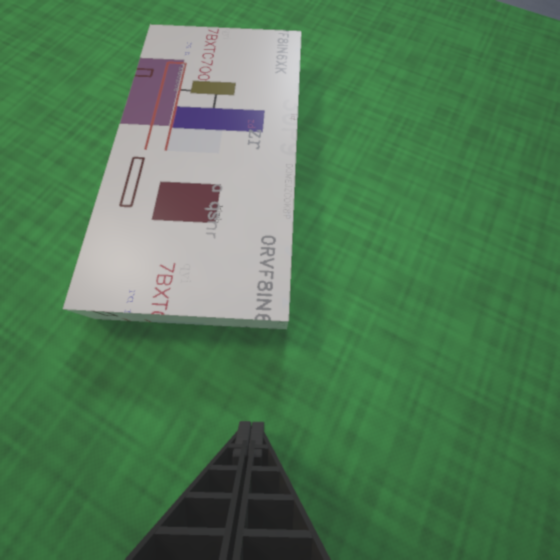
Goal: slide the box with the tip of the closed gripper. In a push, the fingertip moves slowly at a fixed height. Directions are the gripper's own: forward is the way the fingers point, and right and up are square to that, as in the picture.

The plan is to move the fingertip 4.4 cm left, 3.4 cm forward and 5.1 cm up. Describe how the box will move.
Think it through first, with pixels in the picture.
The push goes from (251, 429) to (168, 285).
In the picture, it goes mostly up.
The center of mass is at (210, 158).
The push's line passes left of the center of mass.
Pushing up, left of the center of mass, turns it clockwise.
Answer: It slides, and turns clockwise by about 5° (seen from above).

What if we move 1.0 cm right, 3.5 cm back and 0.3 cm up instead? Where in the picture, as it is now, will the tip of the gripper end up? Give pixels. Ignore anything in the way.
(275, 514)
